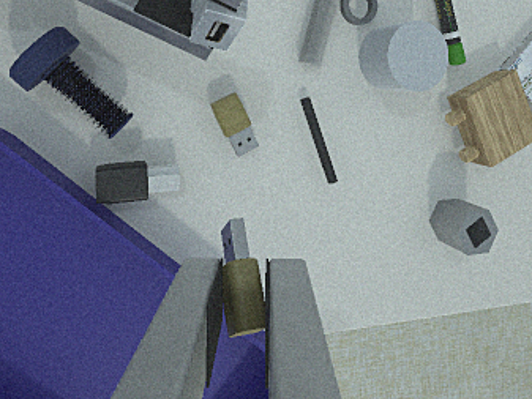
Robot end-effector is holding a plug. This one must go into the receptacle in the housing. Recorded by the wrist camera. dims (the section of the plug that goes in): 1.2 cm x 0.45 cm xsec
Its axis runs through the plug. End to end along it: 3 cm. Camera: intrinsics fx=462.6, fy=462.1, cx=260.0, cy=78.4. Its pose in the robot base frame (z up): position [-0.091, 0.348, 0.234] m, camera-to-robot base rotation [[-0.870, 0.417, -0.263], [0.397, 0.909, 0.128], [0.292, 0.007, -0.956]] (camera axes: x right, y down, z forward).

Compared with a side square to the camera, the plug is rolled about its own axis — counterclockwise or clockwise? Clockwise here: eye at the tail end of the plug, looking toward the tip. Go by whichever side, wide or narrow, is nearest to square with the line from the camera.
Clockwise

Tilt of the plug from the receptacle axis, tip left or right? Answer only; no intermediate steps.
Left

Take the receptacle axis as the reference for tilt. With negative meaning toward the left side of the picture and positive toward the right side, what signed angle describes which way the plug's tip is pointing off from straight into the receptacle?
-12.4°

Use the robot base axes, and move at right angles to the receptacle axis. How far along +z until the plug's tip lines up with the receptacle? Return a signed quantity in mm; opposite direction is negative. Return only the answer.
5

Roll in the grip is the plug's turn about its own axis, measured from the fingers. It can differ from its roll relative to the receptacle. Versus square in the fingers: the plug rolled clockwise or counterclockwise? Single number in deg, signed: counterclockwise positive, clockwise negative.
-17.4

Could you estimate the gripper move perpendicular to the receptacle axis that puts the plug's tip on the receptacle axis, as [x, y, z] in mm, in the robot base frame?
[8.4, -9.2, 5.1]

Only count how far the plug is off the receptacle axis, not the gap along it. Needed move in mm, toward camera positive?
9 mm

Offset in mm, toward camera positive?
-9 mm

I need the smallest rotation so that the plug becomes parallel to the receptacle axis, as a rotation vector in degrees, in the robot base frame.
[-4, 9, -10]

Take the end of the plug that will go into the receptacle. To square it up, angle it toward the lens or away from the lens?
Toward the lens

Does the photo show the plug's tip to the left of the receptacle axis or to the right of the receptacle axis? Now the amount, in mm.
Right, 10 mm
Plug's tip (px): [231, 224]
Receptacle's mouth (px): [217, 32]
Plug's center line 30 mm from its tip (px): [247, 332]
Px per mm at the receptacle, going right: 2.8
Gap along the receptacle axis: 65 mm
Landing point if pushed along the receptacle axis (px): [244, 47]
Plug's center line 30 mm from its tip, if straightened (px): [224, 334]
